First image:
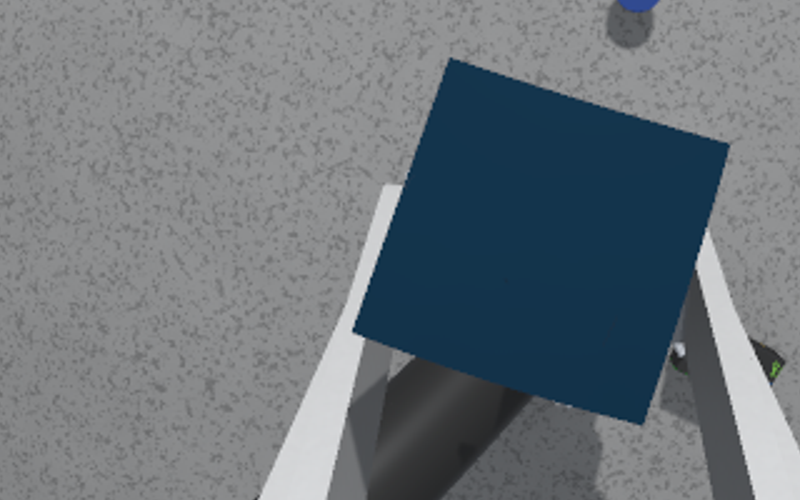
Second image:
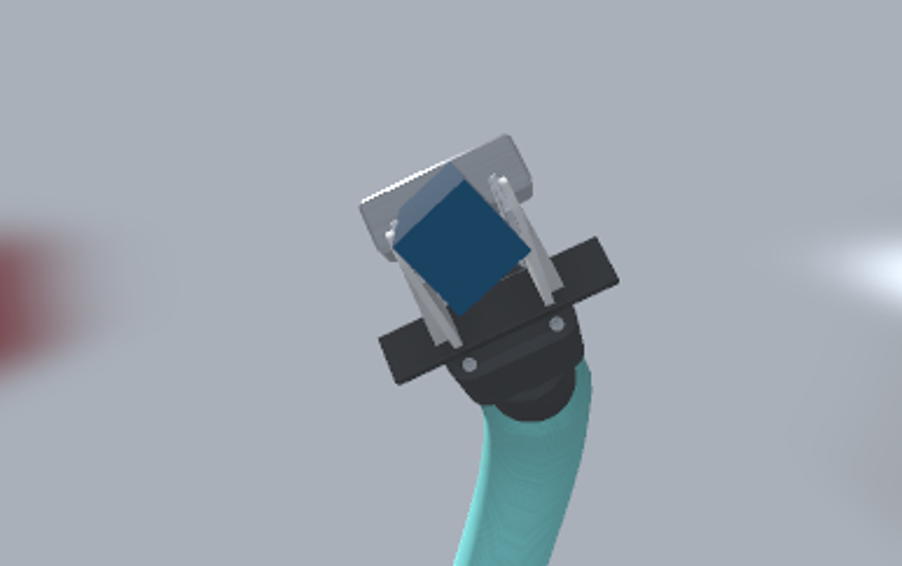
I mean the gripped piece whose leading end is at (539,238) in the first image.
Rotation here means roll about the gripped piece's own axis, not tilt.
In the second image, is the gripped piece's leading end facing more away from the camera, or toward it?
Toward
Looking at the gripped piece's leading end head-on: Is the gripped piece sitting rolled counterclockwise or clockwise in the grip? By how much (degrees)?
18 deg counterclockwise
